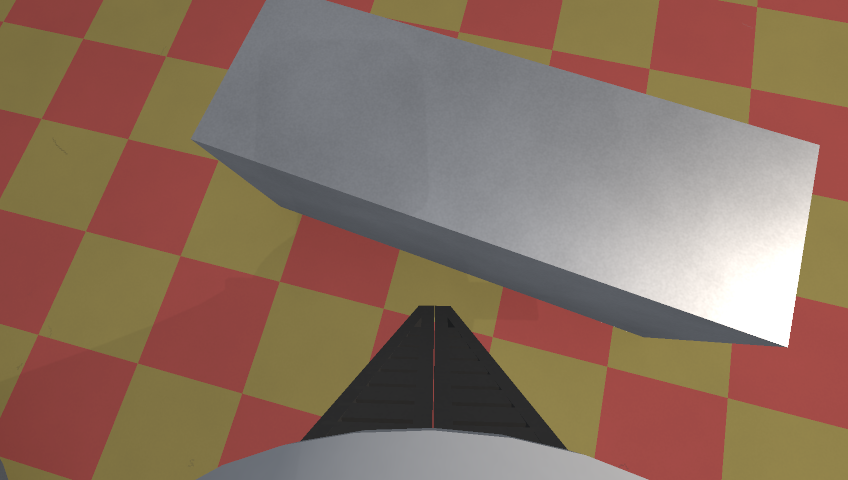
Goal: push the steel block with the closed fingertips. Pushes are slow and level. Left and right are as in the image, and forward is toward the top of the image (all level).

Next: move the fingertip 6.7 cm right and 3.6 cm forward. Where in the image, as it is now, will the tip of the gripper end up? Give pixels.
(654, 198)

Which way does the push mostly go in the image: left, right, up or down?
right

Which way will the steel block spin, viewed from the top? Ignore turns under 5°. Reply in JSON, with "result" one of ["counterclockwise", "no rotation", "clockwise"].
{"result": "counterclockwise"}

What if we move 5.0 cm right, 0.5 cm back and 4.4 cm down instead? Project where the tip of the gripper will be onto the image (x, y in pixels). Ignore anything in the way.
(561, 333)

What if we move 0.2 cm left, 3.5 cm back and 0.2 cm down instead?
(429, 450)

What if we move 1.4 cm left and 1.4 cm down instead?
(390, 319)

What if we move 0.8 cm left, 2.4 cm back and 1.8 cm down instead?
(411, 394)

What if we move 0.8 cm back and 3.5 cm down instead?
(434, 341)

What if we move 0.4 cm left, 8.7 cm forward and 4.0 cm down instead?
(423, 119)

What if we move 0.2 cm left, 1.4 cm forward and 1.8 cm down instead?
(427, 277)

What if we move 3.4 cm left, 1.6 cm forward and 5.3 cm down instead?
(356, 282)
